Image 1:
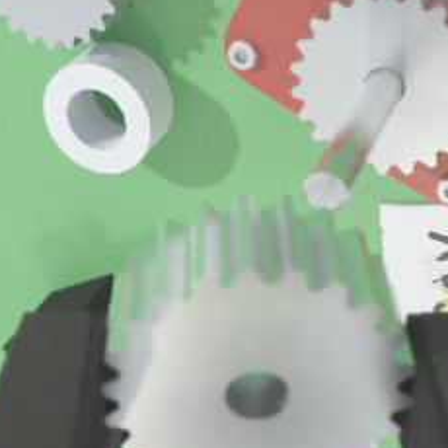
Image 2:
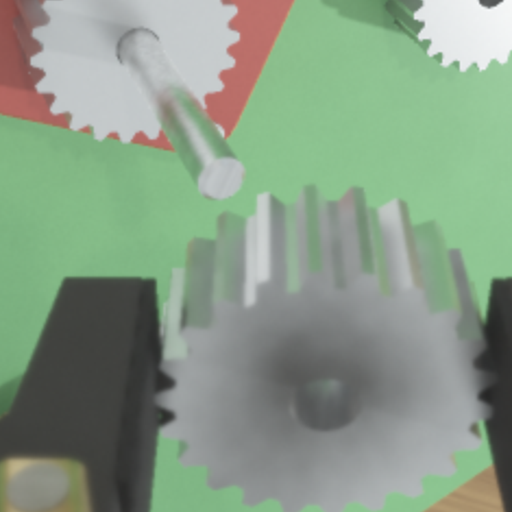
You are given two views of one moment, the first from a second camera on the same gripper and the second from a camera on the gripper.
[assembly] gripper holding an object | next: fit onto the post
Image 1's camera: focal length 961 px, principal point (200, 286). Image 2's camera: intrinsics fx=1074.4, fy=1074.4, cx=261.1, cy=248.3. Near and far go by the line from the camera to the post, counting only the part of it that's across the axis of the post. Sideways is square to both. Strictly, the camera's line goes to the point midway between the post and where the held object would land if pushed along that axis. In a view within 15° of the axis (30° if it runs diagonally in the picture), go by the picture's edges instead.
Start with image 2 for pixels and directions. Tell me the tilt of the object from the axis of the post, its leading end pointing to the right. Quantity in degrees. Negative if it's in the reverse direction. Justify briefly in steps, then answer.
Leading end at (319, 313)
10 mm back along its center line: (323, 379)
If it were straight, that would be at (359, 375)
The difference has a component of 32.2 px to the left
At about 10.1 px/mm, that's 32.2 / 10.1 = 3.2 mm
Its tail end leans asin(3.2 / 10) = 19° that way, so its leading end points to the right
Answer: 19
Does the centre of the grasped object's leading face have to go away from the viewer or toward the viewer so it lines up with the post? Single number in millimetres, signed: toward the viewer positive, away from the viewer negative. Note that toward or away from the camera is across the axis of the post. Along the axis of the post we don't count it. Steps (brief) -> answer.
Image 2: leading end at (319, 313), post at (223, 182)
Image 1: leading end at (251, 314), post at (323, 195)
Let g be the gap along the axis, d the offset away from image 2's camera, and s the offset to the right in image 2
s ≈ 1.1 mm
In image 2 it looks 17.1 mm out along the axis: 0.62 g + 0.78 d - 0.01 s = 17.1
In image 1 it looks 15.9 mm out along the axis: 0.54 g - 0.58 d + 0.61 s = 15.9
Solving: g = 27.9 mm, d = -0.3 mm
Answer: -0.3
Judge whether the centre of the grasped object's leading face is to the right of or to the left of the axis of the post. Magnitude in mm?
1.1 mm right
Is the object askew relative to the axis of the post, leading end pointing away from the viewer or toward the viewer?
Away
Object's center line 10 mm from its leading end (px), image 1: (255, 372)
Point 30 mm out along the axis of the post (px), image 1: (252, 320)
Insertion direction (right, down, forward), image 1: [0.36, -0.54, 0.76]
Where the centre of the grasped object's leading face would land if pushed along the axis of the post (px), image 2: (229, 175)
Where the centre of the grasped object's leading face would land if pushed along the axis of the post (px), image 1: (316, 199)
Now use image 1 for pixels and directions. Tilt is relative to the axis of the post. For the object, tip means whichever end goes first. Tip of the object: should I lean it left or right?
Right.
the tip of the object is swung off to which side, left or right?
left
